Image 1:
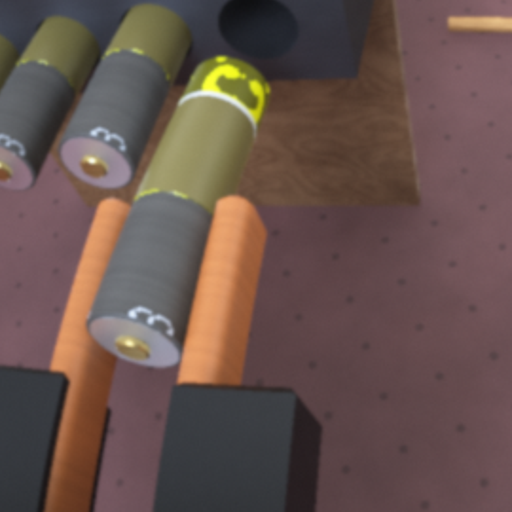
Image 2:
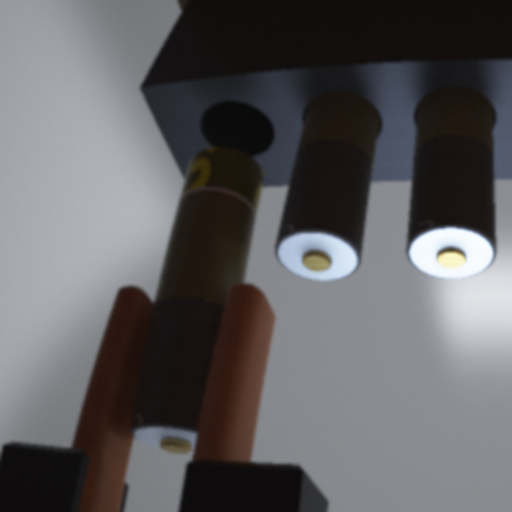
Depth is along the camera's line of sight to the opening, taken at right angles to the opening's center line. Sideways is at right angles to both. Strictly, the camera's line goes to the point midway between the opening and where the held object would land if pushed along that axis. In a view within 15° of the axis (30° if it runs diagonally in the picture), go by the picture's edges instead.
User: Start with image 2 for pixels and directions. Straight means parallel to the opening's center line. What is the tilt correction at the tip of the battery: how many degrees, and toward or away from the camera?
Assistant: 2° away from the camera
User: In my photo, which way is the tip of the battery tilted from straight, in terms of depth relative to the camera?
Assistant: Toward the camera
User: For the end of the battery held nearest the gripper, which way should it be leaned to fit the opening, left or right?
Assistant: left
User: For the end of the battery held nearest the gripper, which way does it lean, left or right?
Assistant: right
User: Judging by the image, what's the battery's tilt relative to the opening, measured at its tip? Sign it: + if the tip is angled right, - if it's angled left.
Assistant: -3°
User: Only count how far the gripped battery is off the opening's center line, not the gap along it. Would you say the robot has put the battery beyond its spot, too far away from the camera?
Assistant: No
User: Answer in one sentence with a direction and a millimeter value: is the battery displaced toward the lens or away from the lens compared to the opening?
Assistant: It is displaced 3.0 mm toward the lens.
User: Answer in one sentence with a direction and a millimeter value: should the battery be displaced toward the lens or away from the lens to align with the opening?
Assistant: It should be displaced 3.0 mm away from the lens.
